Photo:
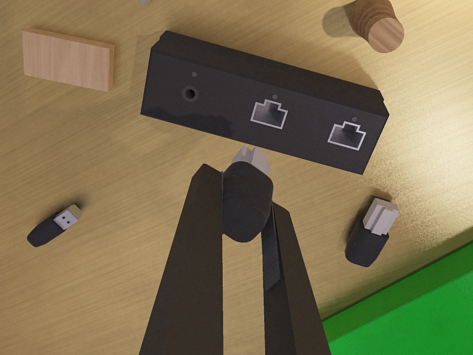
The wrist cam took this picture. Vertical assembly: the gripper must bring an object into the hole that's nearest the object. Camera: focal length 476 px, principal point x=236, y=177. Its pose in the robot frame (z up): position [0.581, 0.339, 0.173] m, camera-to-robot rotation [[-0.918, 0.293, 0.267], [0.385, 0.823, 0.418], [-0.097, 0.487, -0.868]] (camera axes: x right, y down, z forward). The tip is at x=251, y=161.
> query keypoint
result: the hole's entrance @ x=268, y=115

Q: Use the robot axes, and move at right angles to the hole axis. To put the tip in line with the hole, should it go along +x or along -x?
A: -x

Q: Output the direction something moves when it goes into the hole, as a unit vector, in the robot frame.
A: [0.00, 0.00, -1.00]

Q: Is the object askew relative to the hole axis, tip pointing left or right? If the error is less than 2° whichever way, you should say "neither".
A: right

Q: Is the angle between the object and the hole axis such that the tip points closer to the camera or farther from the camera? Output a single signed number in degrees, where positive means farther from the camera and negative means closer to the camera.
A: -1.3

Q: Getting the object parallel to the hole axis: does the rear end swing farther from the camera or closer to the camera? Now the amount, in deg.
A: 1.3° closer

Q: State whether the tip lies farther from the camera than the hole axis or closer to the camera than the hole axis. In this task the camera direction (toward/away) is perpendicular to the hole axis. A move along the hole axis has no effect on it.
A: farther

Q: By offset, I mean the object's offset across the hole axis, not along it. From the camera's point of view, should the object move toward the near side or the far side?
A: Toward the near side.

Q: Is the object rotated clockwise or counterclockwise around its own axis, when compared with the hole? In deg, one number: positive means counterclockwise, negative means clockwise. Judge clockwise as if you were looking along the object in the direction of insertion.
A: -21.4

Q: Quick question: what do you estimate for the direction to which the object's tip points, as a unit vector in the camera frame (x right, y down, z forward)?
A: [0.14, -0.50, 0.85]

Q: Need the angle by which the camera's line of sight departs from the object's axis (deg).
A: 29.0

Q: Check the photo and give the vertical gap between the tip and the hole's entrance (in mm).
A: 35.5

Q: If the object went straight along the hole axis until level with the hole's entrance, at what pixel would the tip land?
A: x=257, y=121

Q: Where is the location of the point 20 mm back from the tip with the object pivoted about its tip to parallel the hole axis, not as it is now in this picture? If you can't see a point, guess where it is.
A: x=247, y=191
